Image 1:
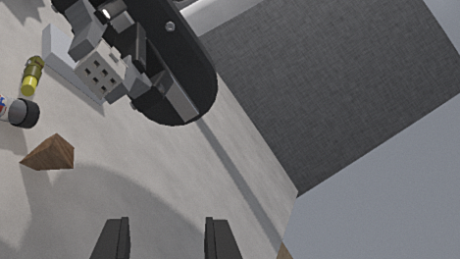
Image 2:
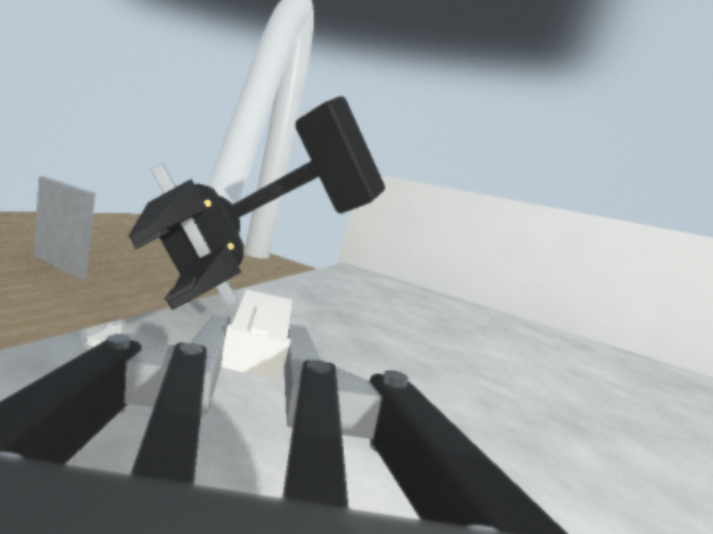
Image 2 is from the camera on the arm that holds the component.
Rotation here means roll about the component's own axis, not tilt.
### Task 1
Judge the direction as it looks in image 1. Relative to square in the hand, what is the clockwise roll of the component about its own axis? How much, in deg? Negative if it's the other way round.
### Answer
-4.7
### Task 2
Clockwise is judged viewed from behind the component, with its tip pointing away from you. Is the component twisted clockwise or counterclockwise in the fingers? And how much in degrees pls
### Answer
Clockwise, 4.7°
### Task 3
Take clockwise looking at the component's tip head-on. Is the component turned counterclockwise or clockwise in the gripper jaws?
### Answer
Counterclockwise
